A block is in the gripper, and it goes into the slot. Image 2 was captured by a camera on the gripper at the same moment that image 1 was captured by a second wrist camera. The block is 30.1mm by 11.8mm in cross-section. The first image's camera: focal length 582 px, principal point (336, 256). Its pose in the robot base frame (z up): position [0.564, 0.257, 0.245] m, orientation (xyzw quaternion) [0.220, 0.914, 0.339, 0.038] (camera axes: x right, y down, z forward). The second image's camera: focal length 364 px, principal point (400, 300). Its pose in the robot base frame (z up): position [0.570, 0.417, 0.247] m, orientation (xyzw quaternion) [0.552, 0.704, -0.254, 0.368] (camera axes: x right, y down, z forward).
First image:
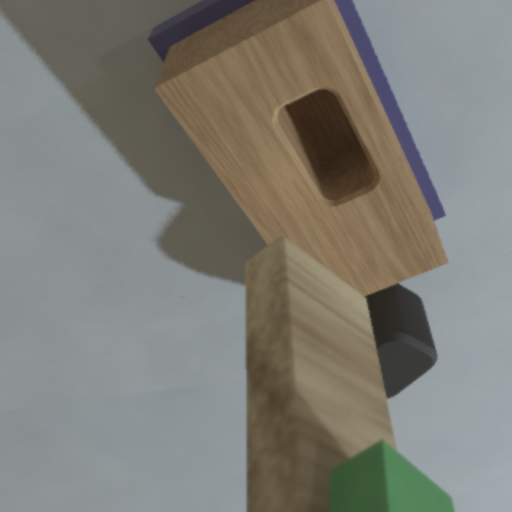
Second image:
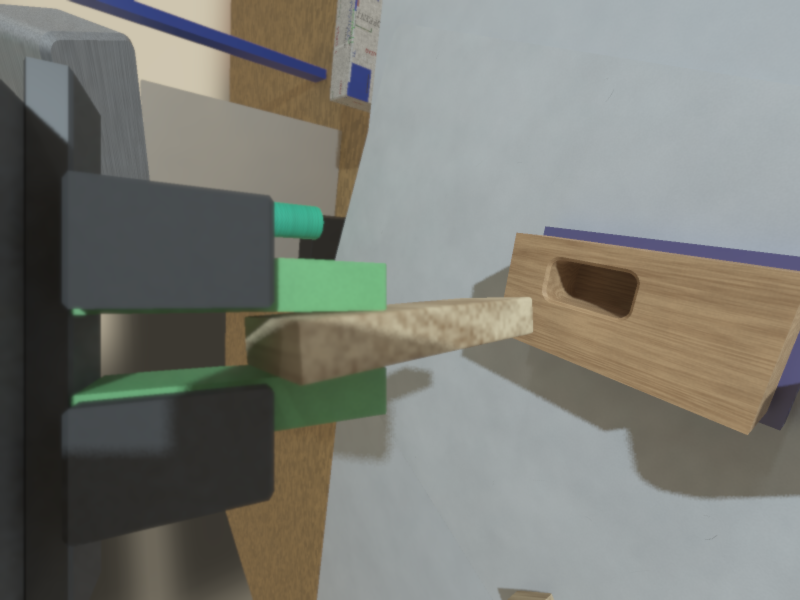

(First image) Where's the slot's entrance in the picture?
(328, 150)

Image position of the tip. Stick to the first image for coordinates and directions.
(308, 282)

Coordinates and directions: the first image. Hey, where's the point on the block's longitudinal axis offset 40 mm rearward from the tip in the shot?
(325, 436)

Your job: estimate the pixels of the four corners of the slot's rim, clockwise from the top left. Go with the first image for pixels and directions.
(271, 114), (329, 85), (380, 183), (327, 206)

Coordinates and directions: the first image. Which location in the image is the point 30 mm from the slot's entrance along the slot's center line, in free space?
(336, 206)

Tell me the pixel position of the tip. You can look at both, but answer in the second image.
(492, 314)

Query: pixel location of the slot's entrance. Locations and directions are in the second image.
(585, 287)

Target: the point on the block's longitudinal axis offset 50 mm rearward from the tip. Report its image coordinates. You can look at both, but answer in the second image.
(379, 330)

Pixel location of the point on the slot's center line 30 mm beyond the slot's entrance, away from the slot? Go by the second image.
(547, 289)

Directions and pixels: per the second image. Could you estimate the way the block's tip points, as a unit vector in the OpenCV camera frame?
[0.76, -0.06, 0.65]

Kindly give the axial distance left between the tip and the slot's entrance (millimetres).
57.8 mm

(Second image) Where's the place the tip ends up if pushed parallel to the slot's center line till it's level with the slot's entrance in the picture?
(576, 305)

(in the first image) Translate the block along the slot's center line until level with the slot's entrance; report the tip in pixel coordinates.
(300, 156)

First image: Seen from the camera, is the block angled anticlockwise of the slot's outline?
Yes

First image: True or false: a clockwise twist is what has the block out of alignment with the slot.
False

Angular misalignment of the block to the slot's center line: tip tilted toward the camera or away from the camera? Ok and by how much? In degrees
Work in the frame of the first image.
toward, 3°

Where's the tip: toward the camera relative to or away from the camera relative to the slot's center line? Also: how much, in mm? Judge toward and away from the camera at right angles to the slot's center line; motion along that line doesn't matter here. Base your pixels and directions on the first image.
away, 1.2 mm

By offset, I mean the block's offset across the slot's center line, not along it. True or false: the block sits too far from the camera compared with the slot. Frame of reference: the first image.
True

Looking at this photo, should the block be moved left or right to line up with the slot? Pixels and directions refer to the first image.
It should be moved right.

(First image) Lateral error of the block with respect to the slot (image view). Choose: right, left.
Left

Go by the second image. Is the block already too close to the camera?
No
